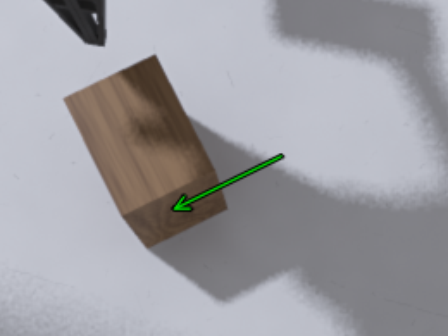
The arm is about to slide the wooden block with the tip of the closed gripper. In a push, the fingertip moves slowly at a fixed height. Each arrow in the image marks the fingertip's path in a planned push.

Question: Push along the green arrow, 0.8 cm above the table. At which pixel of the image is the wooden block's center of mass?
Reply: [150, 157]

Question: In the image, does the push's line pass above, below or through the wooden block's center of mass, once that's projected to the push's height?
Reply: Below it

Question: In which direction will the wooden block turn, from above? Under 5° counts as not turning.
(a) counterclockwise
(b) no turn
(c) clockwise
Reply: c
